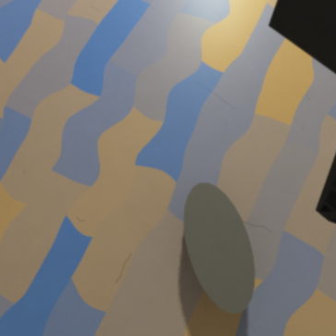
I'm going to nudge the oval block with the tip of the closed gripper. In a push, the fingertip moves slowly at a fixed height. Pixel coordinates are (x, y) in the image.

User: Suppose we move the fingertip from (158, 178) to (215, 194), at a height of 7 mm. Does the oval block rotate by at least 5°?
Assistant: Yes.
